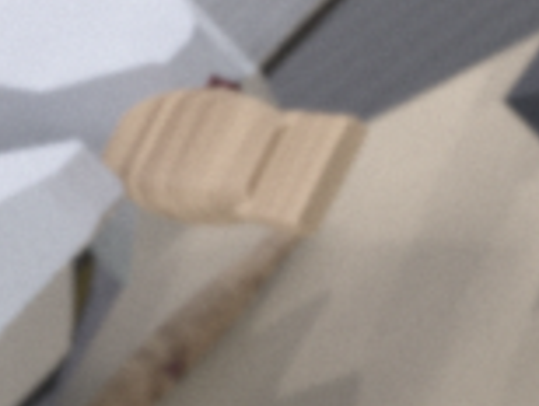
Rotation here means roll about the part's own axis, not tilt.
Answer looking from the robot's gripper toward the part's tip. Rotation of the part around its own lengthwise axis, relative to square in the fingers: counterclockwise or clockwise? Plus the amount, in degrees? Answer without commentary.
Clockwise, 19 degrees
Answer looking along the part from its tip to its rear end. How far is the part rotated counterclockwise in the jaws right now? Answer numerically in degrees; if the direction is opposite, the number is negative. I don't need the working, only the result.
19
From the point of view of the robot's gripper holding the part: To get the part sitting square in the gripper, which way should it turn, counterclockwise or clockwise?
Counterclockwise
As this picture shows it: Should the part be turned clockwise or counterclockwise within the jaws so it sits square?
Clockwise
